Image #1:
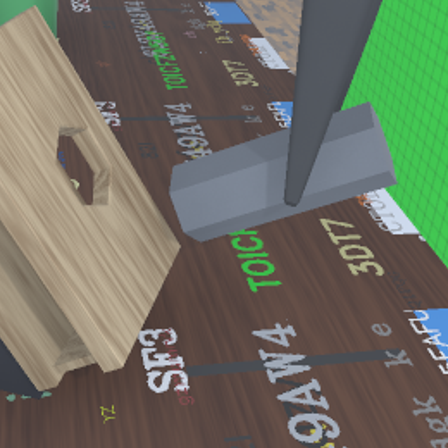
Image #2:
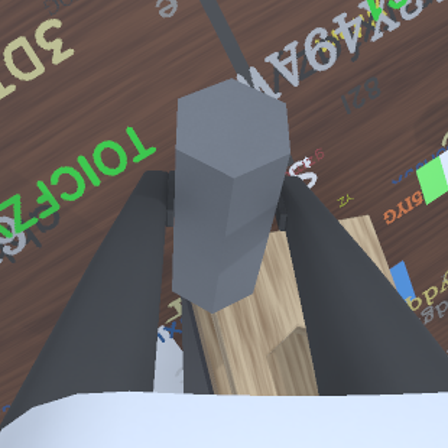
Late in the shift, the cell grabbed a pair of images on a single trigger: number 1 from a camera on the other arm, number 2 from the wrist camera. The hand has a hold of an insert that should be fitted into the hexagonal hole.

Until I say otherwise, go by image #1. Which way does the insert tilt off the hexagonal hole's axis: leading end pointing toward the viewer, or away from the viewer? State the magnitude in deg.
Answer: Toward, 6°
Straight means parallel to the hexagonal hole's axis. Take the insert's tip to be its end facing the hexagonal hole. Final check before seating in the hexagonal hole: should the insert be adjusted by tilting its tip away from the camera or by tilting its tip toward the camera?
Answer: It should be adjusted by tilting its tip 6° away from the camera.
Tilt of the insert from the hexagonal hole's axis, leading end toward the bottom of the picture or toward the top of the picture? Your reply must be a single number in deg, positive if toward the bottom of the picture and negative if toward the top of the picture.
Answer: -3
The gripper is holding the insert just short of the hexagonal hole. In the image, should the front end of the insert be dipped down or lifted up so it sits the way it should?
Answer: down
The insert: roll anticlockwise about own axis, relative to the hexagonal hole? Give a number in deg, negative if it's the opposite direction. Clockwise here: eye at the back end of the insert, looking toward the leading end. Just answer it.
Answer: -15
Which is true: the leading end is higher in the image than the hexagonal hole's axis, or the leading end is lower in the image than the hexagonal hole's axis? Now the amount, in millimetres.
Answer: Lower, 25.1 mm
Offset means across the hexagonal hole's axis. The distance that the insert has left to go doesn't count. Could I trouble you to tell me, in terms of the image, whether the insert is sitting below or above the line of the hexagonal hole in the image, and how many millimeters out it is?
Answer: Below, 25.1 mm
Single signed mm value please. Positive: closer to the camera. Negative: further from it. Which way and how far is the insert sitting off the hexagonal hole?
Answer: -36.6
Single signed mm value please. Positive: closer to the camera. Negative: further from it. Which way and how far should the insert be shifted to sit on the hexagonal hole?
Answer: 36.6
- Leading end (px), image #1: (186,204)
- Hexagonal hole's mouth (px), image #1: (85,165)
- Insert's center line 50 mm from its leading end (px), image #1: (318,163)
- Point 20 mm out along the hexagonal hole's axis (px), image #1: (136,143)
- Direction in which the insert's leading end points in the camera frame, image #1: [-0.91, 0.30, 0.30]
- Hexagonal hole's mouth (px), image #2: (311,368)
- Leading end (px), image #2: (212,271)
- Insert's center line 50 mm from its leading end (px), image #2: (225,182)
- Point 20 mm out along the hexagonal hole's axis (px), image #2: (331,351)
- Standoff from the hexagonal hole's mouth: 10.7 mm
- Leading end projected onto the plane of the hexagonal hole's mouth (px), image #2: (207,284)
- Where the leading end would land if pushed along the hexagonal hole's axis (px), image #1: (162,213)
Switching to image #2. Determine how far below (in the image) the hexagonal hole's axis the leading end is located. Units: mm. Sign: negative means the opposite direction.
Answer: -29.2
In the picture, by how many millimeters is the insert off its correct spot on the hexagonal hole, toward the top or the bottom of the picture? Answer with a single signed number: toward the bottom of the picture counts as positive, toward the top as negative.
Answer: -29.2 mm
